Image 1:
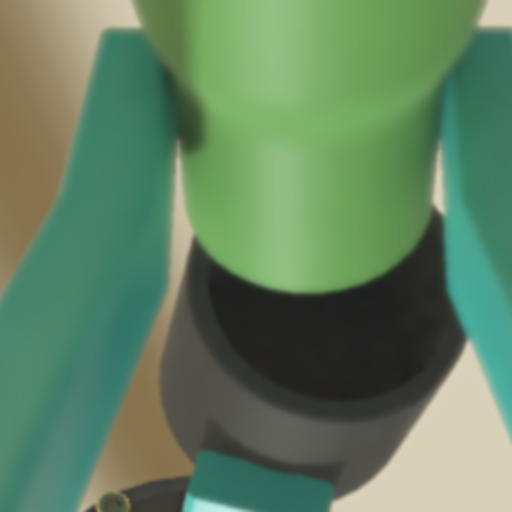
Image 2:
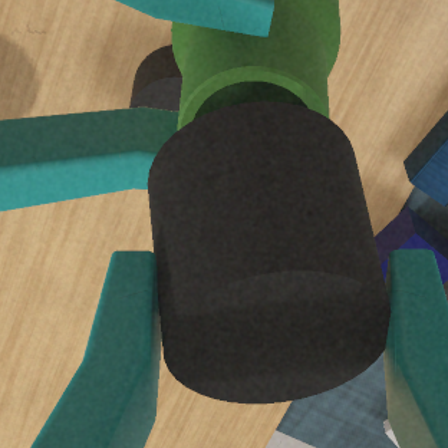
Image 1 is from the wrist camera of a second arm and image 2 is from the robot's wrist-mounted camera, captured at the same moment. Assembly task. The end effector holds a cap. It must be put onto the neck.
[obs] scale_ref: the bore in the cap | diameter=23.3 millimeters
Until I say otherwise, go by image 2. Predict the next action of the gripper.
Tilt the cap's tail end 8° left and 11° to the near side, pivoting on its leading end. Shift the cap 2.3 mm to the far side. Then guide it straight on.
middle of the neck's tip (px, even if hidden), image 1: (308, 191)
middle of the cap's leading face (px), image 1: (332, 282)
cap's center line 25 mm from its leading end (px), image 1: (288, 380)
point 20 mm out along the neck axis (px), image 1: (307, 319)
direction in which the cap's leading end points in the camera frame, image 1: [0.15, -0.44, -0.89]
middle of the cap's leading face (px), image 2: (251, 179)
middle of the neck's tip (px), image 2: (253, 137)
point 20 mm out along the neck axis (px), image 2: (251, 226)
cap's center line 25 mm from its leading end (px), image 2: (277, 336)
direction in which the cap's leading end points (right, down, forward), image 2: [-0.11, -0.85, 0.52]
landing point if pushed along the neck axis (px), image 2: (253, 122)
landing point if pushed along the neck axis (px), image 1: (334, 196)
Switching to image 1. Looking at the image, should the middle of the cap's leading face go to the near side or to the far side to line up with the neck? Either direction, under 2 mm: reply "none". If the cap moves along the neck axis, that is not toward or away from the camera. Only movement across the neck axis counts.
none
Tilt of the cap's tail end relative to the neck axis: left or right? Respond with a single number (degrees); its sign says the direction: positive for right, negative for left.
-10
